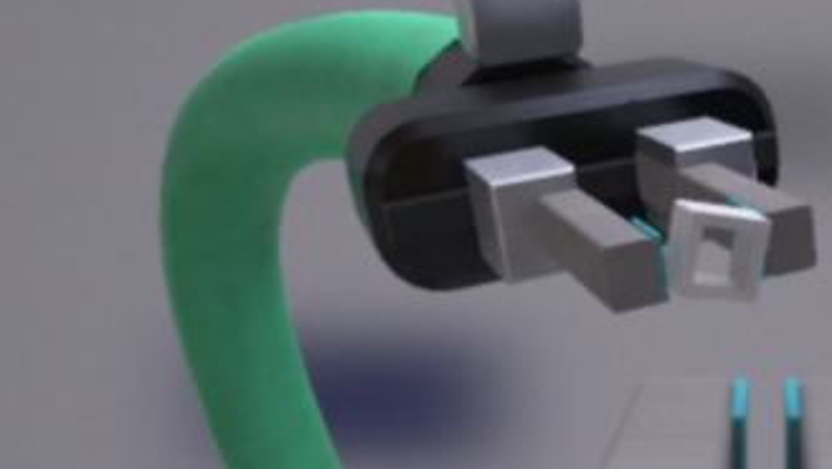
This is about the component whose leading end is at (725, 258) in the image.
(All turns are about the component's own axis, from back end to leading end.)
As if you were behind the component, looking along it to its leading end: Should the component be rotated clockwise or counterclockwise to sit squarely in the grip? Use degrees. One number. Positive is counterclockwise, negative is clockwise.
-19

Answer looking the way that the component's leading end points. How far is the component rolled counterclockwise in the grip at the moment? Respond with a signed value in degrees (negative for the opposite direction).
19

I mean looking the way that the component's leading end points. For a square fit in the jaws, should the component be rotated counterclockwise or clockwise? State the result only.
Clockwise
